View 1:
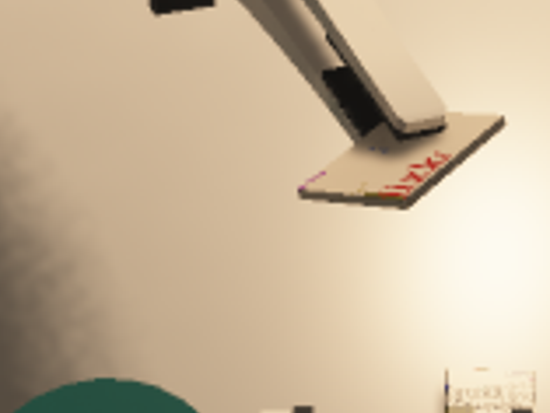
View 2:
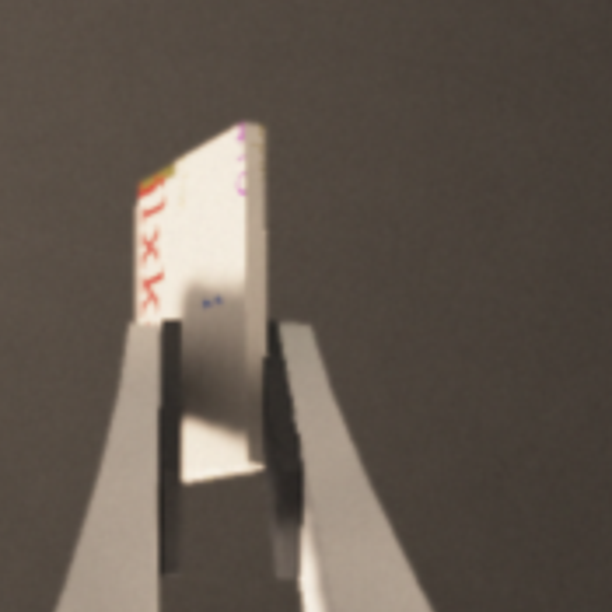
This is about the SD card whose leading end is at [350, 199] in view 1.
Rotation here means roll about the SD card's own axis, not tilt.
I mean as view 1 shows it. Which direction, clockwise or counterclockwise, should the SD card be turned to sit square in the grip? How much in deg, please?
Clockwise, 25 degrees
